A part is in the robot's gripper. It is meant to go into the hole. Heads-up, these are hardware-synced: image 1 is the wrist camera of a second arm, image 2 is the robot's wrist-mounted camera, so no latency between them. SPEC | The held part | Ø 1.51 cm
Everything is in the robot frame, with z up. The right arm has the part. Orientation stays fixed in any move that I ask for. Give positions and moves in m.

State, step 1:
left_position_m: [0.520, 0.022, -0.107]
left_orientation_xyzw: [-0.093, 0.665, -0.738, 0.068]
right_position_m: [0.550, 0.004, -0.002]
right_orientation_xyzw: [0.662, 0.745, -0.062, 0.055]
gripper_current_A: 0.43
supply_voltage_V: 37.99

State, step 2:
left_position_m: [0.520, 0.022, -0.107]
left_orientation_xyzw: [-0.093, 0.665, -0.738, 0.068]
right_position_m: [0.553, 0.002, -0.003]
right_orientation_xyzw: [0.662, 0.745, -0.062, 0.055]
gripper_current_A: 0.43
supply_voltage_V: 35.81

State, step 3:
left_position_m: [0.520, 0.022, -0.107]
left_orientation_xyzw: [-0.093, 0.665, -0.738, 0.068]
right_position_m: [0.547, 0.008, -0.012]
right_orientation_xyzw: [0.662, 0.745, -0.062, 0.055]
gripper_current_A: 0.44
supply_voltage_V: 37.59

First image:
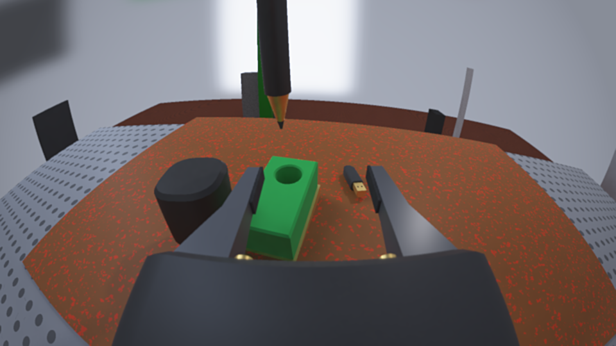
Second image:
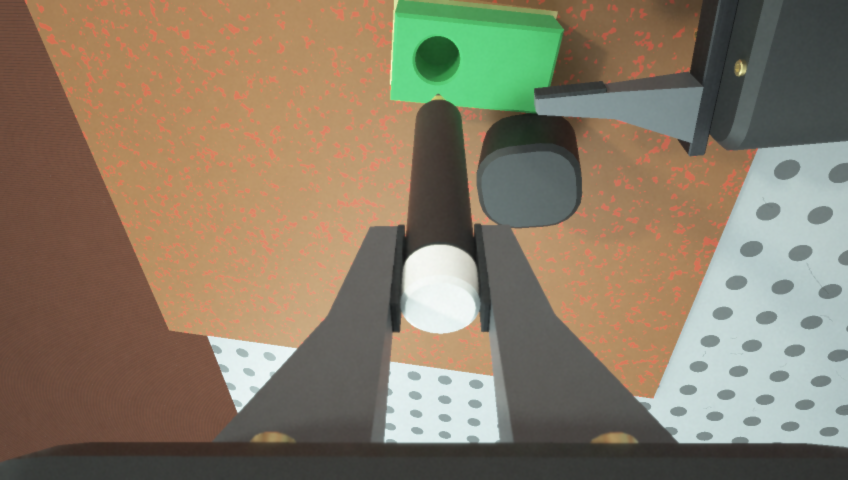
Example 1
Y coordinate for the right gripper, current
0.008
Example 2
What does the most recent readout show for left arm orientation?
[-0.093, 0.665, -0.738, 0.068]
